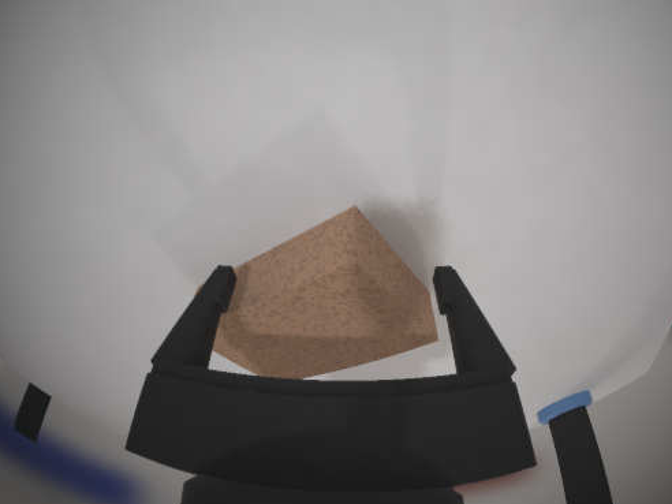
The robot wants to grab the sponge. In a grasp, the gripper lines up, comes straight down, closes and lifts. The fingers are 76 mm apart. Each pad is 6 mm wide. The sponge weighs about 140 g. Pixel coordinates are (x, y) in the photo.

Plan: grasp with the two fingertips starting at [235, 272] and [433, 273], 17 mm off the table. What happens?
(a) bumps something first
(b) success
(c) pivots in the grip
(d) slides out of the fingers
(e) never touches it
d
